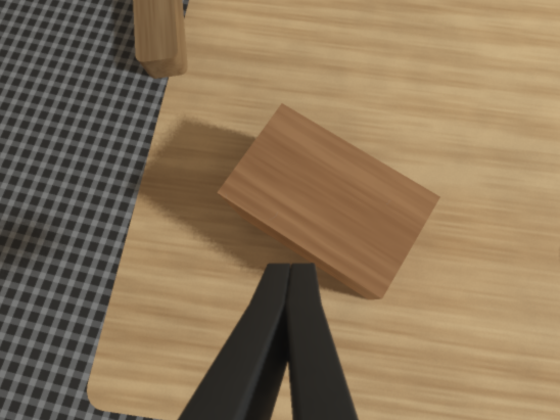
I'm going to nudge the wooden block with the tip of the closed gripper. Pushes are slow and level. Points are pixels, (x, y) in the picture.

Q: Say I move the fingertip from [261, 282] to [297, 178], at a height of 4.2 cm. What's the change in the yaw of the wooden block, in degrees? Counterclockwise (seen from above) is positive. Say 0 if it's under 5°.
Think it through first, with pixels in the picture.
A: In the picture, it goes mostly up.
The center of mass is at [328, 208].
The push's line passes left of the center of mass.
Pushing up, left of the center of mass, turns it clockwise.
Answer: -38
